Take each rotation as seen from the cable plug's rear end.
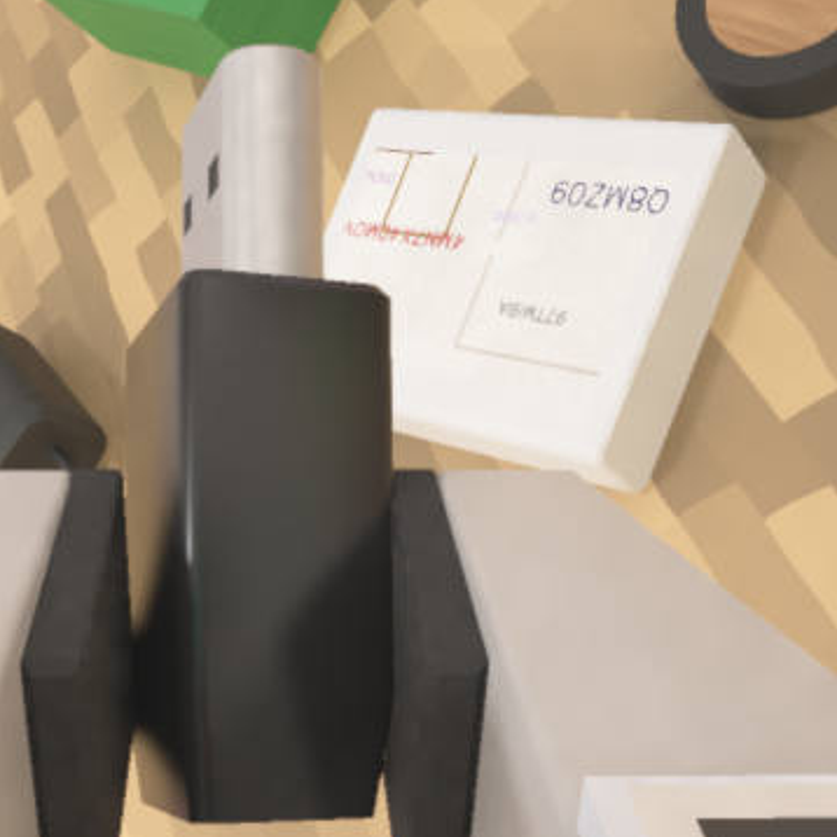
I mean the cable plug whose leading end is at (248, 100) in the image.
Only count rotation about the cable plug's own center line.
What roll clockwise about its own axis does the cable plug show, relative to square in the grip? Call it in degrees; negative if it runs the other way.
16.4
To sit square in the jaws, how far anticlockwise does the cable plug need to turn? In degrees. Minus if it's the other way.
16.4
